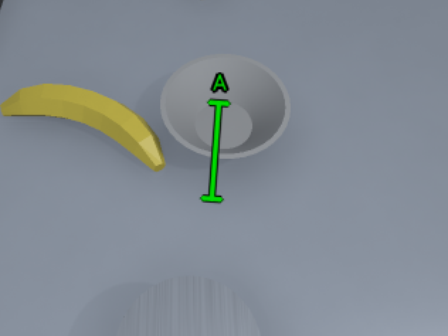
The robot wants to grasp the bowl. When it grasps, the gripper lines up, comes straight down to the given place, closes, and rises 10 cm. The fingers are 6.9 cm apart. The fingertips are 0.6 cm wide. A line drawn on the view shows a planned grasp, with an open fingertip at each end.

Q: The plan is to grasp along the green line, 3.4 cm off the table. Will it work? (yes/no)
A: no
